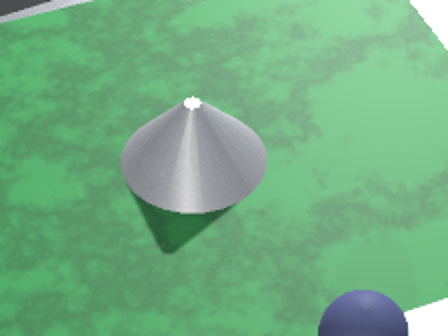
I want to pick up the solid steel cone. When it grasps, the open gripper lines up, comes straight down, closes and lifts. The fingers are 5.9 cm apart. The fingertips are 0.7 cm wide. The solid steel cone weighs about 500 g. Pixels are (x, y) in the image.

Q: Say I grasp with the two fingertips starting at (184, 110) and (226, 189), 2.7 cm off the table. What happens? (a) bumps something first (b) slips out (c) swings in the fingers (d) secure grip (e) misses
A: a
